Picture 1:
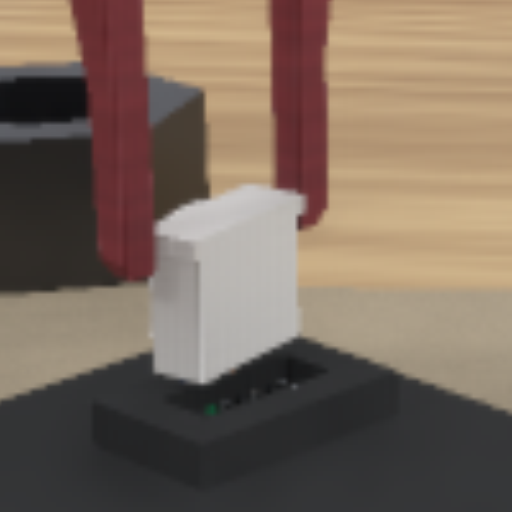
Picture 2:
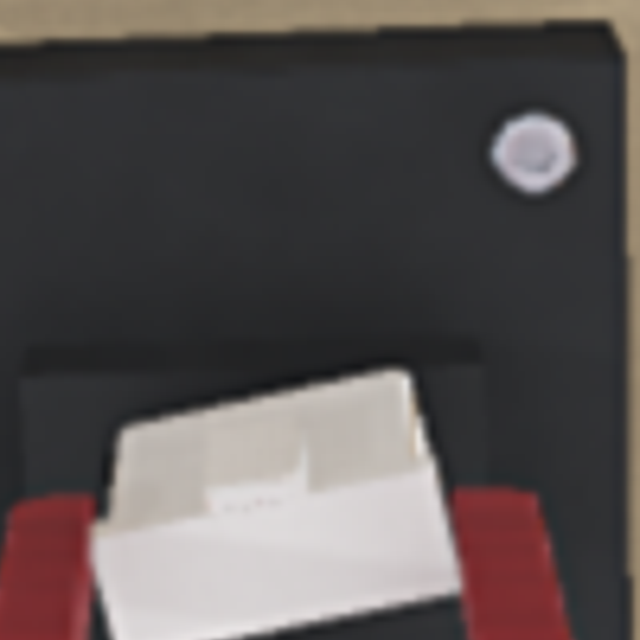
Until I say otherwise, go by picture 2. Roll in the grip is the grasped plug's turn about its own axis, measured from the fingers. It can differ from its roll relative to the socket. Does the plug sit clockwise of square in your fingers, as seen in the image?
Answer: No
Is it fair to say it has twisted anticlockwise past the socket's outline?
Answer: Yes
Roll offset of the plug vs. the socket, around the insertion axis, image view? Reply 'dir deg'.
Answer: ccw 12
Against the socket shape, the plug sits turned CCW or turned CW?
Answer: CCW
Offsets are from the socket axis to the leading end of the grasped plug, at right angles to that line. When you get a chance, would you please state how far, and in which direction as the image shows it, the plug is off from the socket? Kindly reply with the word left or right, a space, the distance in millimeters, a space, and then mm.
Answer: right 1.1 mm
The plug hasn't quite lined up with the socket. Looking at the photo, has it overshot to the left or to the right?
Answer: It has overshot to the right.
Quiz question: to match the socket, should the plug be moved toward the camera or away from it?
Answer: Away from it
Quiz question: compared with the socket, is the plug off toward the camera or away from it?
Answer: Toward it
